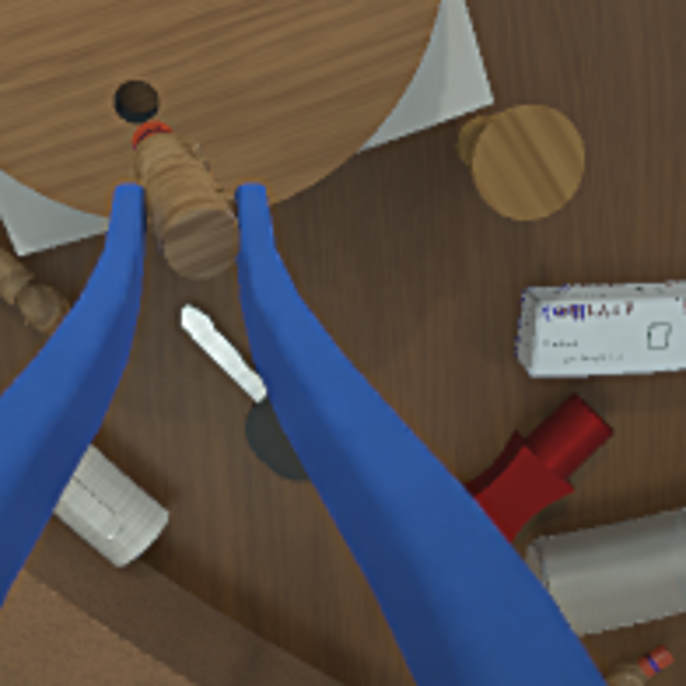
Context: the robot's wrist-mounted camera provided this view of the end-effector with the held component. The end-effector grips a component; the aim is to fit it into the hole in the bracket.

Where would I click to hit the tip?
[153, 140]

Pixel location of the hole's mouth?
[136, 102]

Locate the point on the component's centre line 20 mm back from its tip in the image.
[173, 183]

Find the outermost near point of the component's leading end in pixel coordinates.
[158, 120]

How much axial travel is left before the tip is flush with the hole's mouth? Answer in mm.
11.3 mm

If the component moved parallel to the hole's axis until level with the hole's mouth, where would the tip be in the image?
[158, 119]

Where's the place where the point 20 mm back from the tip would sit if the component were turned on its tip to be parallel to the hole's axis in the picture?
[142, 186]

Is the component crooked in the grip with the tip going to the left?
yes

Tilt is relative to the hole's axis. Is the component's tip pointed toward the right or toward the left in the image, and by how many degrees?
Toward the left, 11.6°

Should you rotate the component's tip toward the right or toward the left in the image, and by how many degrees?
Toward the right, 11.6°

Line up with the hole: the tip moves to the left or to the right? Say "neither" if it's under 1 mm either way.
left

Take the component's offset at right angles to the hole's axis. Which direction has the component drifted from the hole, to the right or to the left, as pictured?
It has drifted to the right.

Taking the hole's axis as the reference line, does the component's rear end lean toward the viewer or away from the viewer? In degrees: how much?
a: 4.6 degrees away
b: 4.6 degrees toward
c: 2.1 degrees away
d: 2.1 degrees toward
b

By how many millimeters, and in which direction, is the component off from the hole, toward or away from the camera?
2.1 mm away from the camera

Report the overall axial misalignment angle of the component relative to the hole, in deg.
12.4

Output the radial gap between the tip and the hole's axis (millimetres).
4.9
